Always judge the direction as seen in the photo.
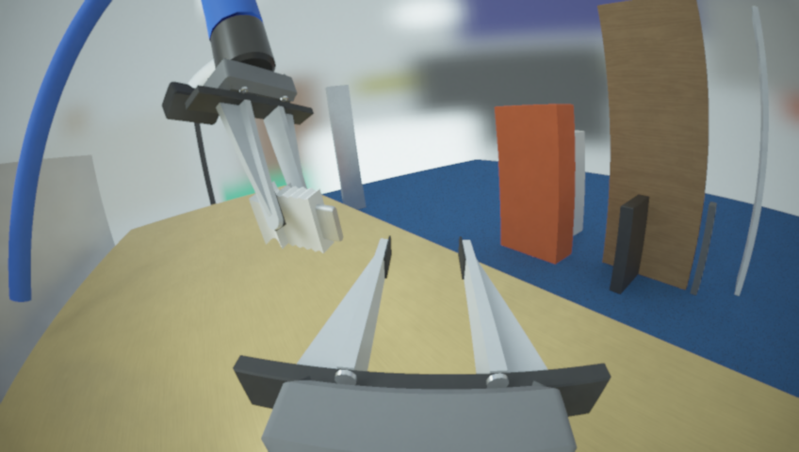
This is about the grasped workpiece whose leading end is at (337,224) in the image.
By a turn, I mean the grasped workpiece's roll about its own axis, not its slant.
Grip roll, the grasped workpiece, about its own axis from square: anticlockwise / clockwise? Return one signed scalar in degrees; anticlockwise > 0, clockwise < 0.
25
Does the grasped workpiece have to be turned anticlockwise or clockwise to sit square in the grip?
Clockwise
